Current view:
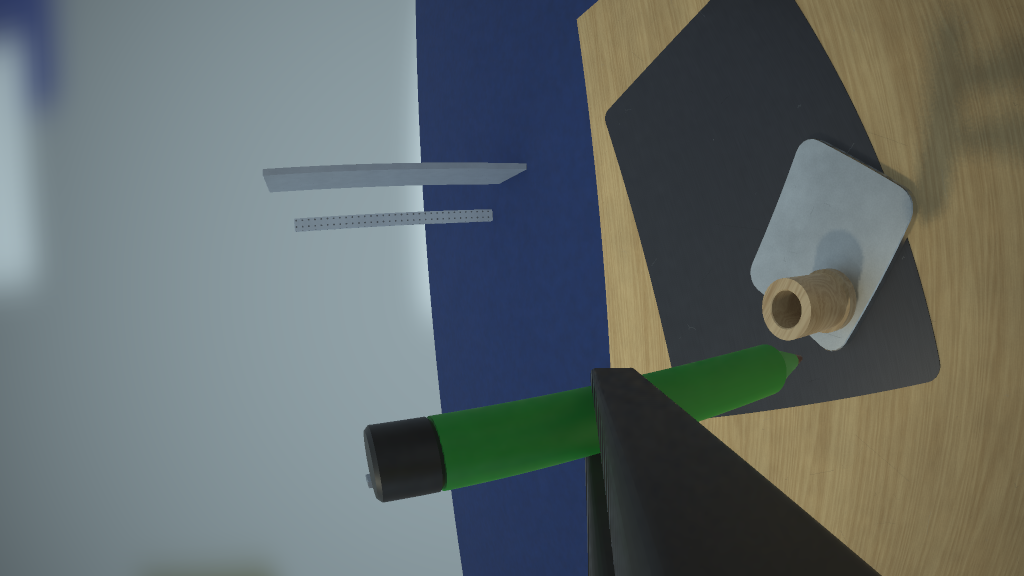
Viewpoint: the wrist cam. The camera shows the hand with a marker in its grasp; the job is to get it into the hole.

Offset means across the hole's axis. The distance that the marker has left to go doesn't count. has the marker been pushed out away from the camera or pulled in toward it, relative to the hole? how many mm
pulled in toward the camera, 33.1 mm
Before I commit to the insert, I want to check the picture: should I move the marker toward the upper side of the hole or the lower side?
Move it toward the upper side in the picture.
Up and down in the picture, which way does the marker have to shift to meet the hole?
Up
